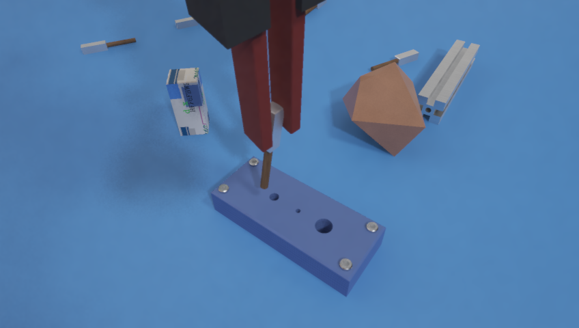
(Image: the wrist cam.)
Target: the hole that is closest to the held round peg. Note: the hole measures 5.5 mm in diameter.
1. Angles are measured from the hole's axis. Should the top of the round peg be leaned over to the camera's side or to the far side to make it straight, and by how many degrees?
To the camera's side, 1.6 degrees.
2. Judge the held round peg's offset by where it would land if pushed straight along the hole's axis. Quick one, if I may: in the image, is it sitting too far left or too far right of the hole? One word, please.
left
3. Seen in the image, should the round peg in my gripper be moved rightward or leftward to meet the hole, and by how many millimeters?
Rightward, 5.0 mm
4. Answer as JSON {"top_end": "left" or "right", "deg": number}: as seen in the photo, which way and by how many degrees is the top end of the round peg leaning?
{"top_end": "right", "deg": 8.4}
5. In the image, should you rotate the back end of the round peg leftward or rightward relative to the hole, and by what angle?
Leftward, 8.4°
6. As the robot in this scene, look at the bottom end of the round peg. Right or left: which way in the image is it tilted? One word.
left
